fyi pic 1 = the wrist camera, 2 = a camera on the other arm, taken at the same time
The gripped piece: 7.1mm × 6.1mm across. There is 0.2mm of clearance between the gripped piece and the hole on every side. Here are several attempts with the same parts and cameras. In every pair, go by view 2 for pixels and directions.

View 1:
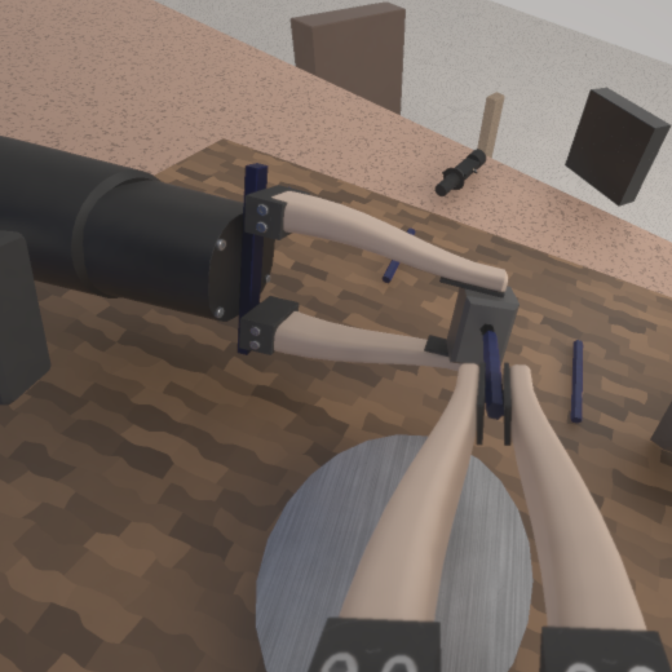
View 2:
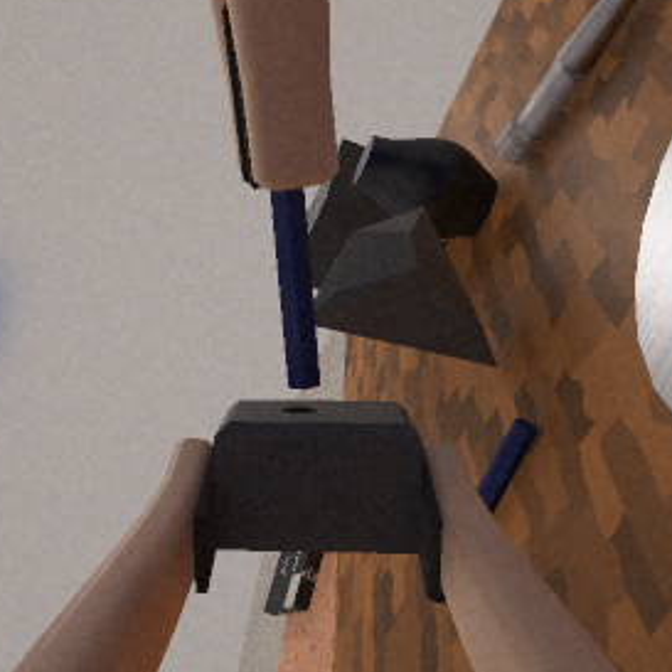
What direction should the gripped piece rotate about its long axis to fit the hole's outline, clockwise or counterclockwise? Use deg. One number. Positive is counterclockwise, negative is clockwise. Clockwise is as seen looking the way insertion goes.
1
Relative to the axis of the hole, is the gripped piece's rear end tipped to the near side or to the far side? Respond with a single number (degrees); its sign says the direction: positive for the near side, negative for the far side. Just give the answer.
9
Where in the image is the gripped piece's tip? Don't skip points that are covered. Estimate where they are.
(304, 383)
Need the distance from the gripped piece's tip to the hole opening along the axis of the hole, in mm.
5.0 mm

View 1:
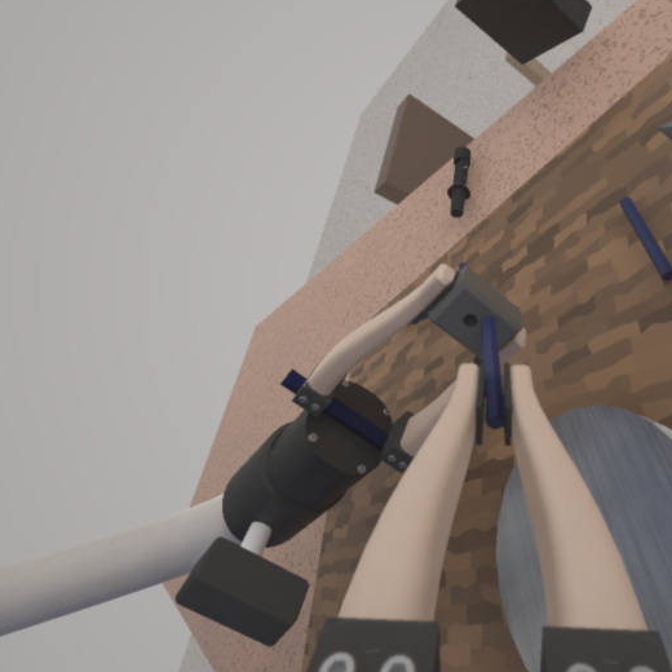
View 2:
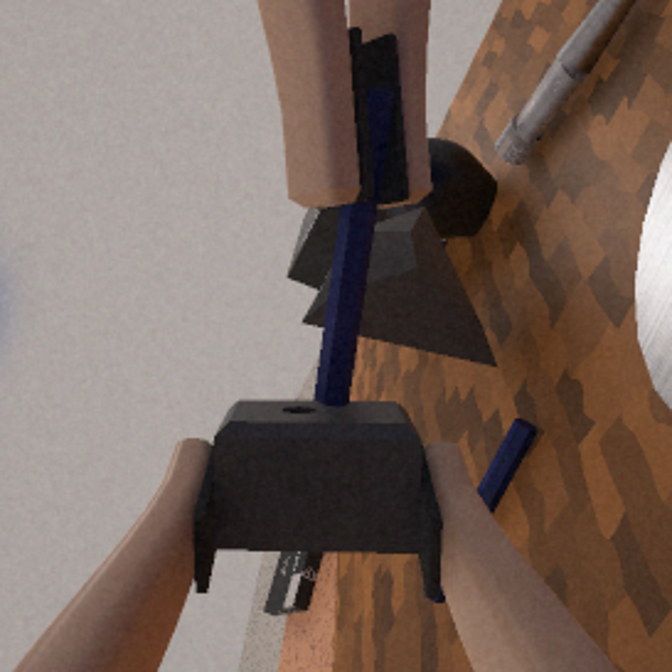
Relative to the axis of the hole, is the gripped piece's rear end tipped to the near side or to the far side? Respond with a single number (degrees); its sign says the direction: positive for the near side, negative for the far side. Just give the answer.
5
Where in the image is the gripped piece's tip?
(331, 401)
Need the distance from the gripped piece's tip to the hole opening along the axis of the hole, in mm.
0.7 mm

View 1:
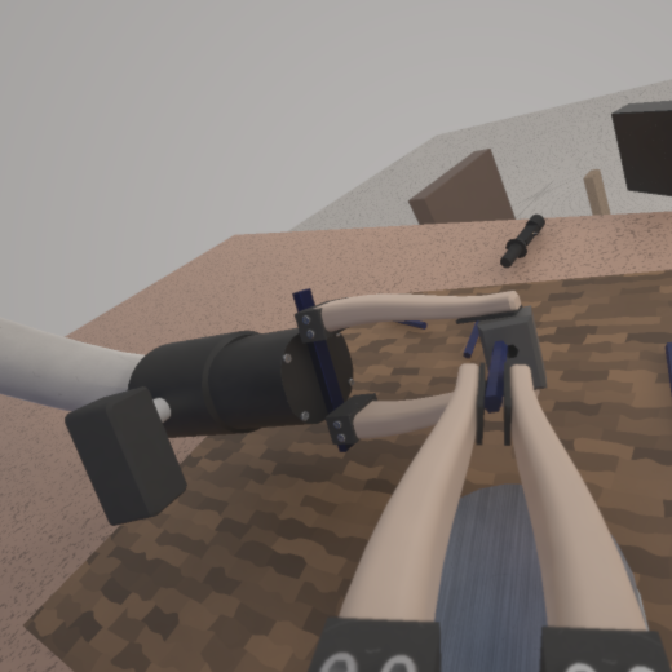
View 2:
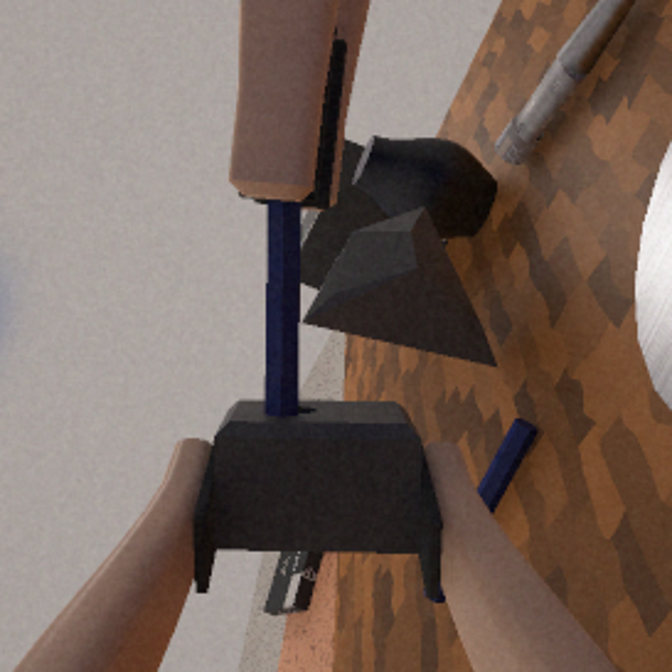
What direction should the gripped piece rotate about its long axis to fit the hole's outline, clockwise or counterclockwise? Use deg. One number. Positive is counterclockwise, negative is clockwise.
1
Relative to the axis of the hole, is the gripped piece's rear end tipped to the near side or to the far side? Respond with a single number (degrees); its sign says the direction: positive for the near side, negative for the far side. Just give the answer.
-1
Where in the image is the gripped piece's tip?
(281, 413)
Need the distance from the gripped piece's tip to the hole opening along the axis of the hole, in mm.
0.2 mm
